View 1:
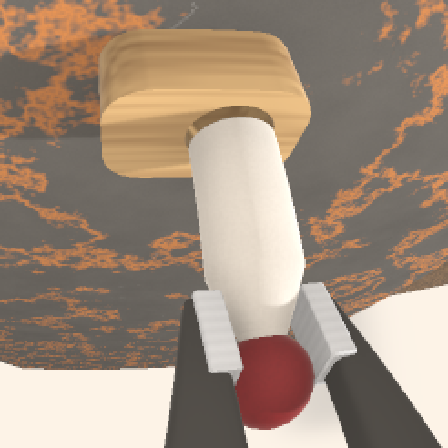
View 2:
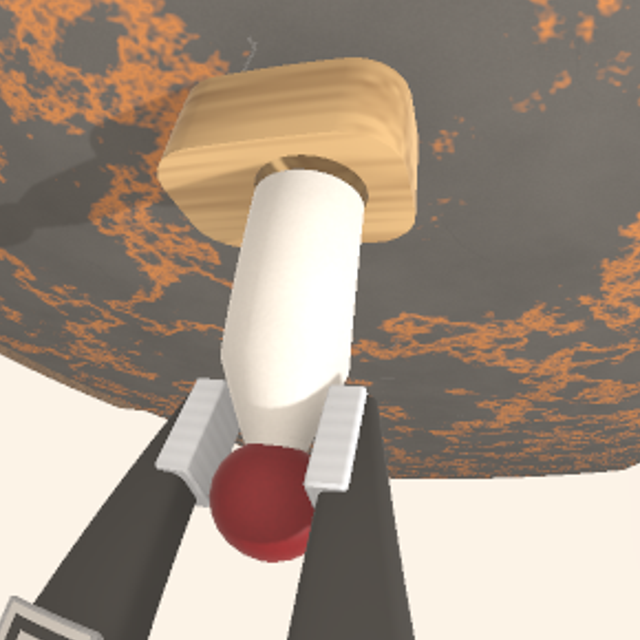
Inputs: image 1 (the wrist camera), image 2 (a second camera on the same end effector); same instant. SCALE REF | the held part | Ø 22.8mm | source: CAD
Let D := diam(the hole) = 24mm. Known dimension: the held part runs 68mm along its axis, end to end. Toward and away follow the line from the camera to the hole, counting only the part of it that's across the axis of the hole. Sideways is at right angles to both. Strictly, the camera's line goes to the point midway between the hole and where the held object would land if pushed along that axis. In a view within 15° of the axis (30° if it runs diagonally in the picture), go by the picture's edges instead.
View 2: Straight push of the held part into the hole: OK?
Yes. It's lined up and straight, so guide it straight in.
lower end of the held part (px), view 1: [232, 143]
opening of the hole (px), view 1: [230, 135]
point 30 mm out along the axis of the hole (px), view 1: [251, 245]
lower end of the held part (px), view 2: [308, 202]
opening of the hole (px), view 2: [310, 192]
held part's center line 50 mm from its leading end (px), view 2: [274, 456]
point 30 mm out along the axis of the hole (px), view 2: [289, 329]
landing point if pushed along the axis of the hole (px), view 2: [310, 192]
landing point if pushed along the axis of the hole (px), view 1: [230, 135]
